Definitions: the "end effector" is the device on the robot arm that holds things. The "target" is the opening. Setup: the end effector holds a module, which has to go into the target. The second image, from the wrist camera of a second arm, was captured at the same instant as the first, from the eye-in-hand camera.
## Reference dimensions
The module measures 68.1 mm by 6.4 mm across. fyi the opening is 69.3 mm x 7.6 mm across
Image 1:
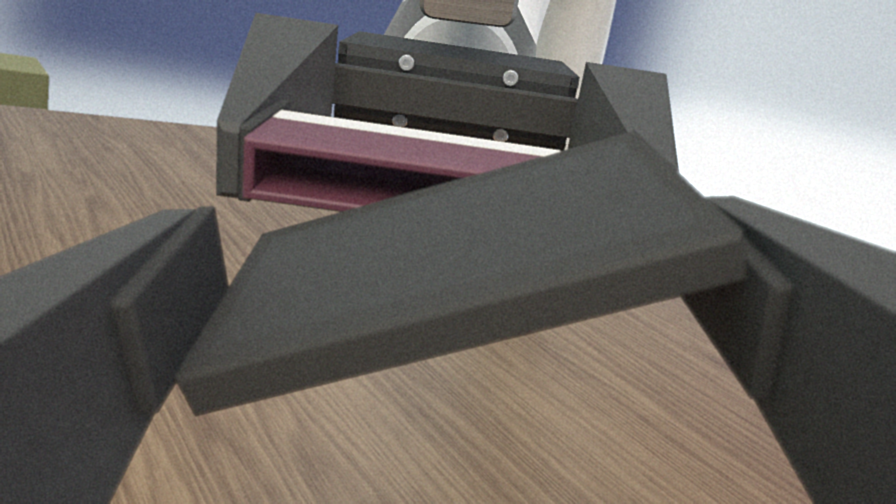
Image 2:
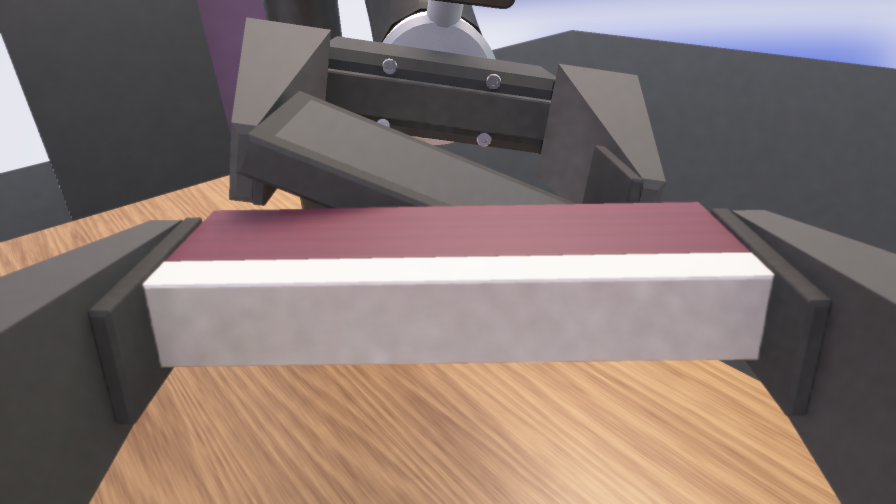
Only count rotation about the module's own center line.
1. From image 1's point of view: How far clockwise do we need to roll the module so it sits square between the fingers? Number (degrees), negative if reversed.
15
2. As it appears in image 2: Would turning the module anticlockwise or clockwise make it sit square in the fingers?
anticlockwise
